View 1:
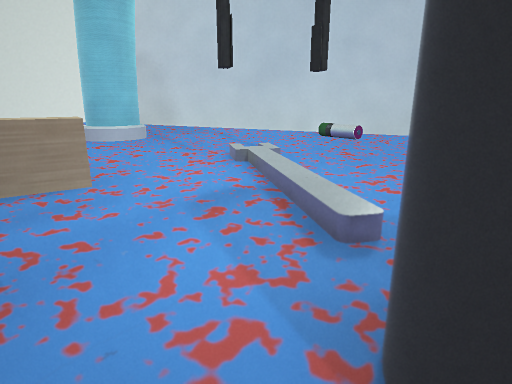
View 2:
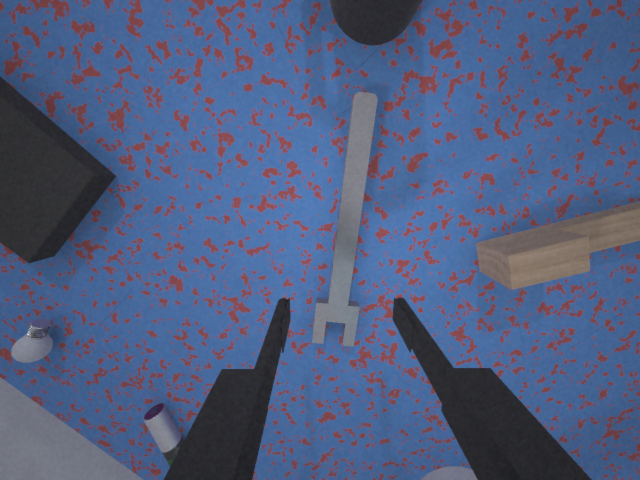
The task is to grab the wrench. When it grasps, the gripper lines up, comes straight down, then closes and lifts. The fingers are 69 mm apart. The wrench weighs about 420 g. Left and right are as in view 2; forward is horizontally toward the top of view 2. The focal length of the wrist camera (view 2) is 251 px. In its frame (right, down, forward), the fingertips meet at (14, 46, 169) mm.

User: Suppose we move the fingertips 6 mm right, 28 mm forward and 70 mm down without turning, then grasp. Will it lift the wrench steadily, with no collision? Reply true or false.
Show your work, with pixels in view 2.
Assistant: Open fingertips: (304, 243) and (379, 242)
Their height above the table: 5 mm
Way in: clear.
The fingers overlap it by 6 mm from their tips.
Width at the pads: 20 mm
Once gripped, the pads press on it head-on.
Weight: about 420 g
Center of mass: (345, 243), 1 mm horizontally from the middle of where it's gripped
The pads can hold that.
Answer: true
